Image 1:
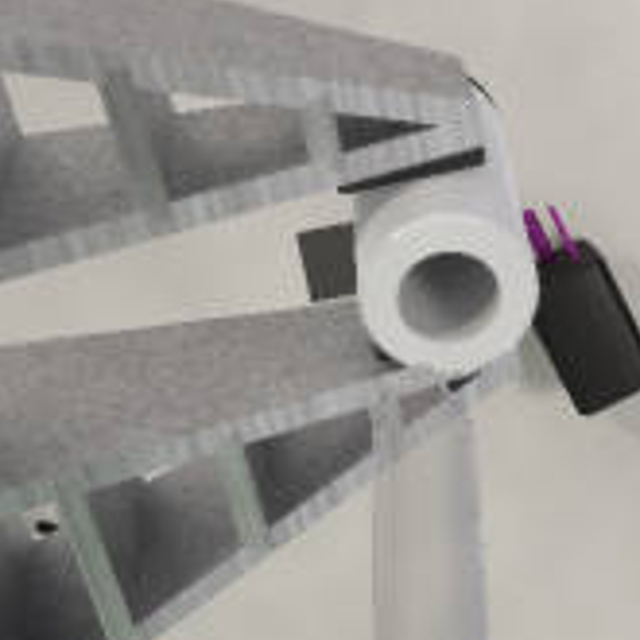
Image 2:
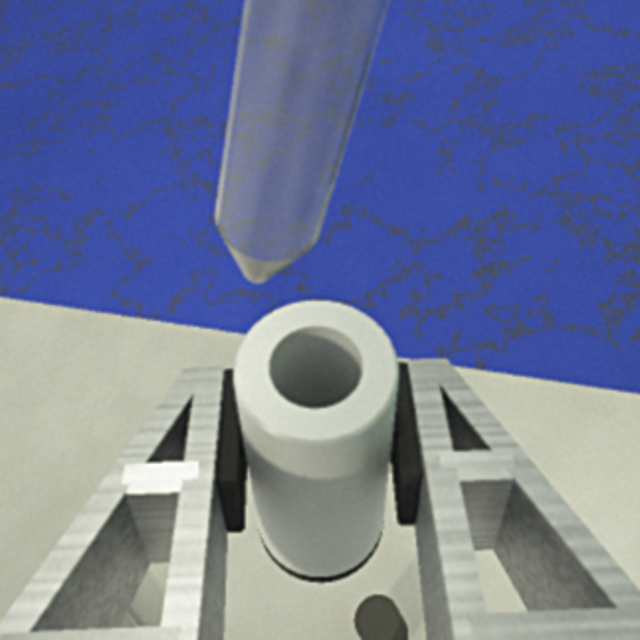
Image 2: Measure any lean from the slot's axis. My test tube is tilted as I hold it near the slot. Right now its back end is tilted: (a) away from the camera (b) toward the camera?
b
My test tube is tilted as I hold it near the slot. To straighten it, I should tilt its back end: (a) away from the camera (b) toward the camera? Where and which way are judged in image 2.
a
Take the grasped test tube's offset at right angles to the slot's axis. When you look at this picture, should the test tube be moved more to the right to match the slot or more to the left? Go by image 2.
right
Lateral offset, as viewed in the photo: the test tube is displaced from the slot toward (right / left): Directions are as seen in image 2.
Left
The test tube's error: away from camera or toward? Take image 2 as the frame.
Toward the camera.
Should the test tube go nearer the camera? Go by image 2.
No
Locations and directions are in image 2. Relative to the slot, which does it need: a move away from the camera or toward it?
away
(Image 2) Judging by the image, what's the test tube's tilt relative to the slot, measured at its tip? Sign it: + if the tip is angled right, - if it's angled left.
-11°
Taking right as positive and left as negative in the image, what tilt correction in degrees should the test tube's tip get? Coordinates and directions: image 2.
11°
